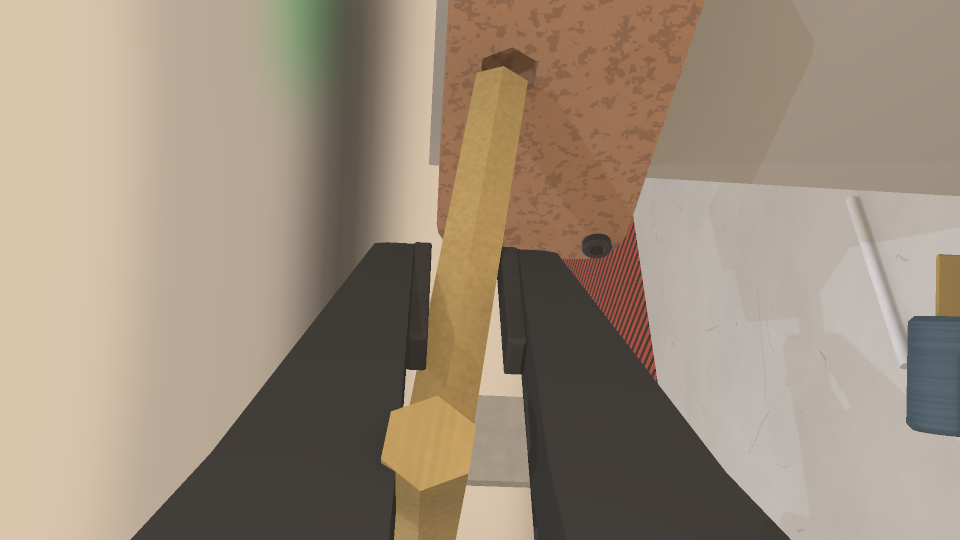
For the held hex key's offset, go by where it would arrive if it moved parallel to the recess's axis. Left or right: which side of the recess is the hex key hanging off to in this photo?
left
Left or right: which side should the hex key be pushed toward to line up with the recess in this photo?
right
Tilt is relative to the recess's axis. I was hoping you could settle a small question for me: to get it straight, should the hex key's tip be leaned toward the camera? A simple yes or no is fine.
No
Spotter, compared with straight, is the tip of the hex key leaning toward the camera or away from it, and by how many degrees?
Toward the camera, 6°
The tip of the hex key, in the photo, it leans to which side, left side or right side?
right
